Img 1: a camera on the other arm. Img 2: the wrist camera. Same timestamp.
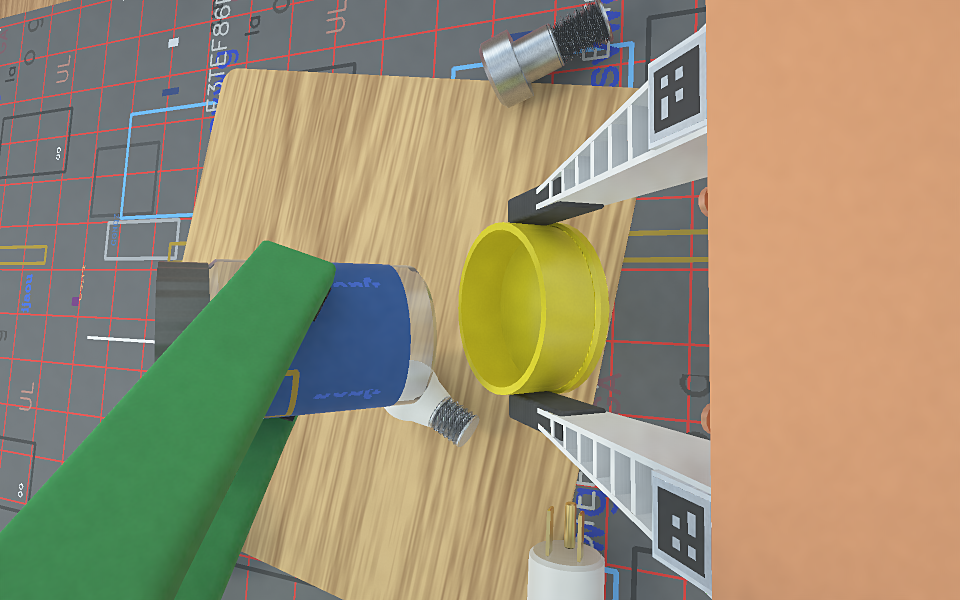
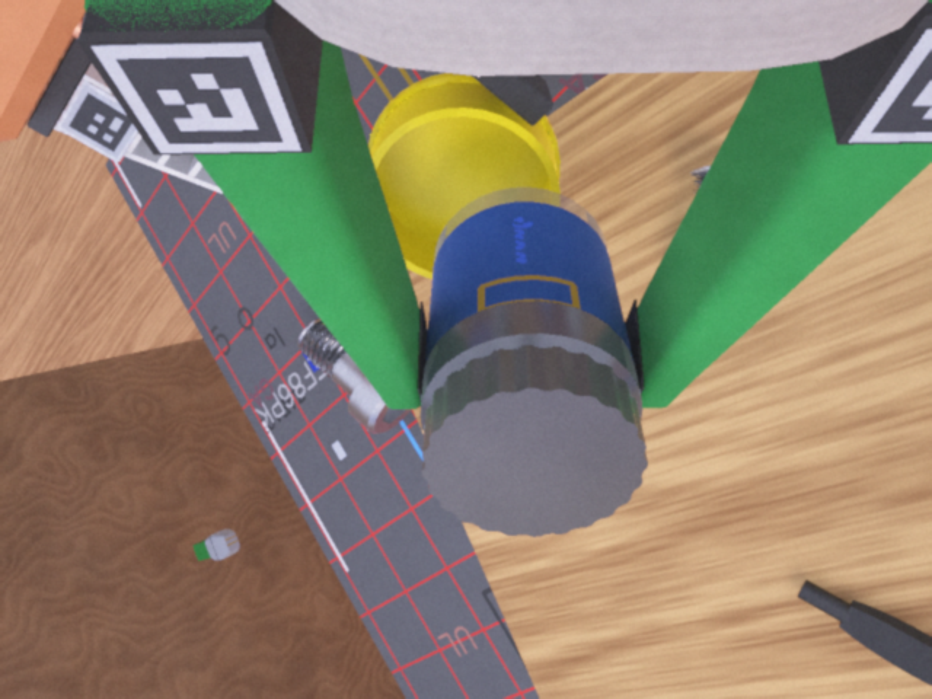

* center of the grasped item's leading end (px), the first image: [411, 334]
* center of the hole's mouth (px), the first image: [496, 308]
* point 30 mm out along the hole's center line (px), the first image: [413, 309]
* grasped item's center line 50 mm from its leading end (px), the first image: [254, 338]
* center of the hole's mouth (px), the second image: [461, 203]
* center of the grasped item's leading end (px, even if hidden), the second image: [520, 260]
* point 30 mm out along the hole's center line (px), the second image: [458, 259]
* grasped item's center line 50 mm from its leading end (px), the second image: [528, 385]
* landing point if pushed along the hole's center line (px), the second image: [517, 214]
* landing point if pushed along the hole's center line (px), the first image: [475, 331]
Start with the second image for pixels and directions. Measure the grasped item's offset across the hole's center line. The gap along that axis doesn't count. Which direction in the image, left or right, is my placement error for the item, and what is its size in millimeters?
Right, 16.6 mm
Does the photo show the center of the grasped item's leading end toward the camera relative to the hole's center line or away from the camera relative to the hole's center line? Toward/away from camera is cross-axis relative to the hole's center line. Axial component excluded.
away
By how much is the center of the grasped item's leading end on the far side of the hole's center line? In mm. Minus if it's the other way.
4.0
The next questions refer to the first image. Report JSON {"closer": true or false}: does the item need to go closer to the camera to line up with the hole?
{"closer": true}
